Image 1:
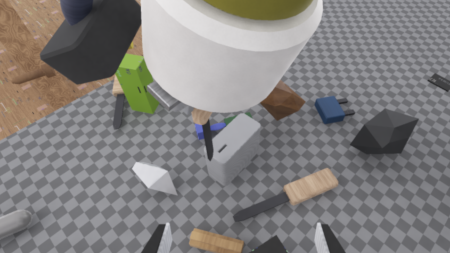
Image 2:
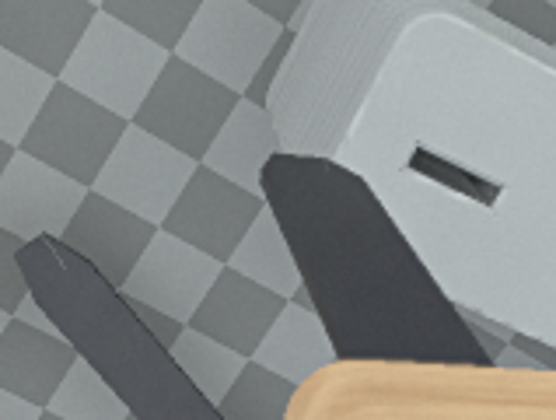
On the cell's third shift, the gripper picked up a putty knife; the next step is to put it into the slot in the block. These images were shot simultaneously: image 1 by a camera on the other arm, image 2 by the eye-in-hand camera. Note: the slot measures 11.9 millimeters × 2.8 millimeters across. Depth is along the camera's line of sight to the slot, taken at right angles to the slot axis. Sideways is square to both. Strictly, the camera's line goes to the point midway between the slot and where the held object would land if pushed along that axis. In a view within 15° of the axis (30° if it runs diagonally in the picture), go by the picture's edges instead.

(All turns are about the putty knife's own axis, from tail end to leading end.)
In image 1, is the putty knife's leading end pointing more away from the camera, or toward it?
away
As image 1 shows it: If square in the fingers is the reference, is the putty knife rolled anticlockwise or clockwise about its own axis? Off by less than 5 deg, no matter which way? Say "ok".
anticlockwise
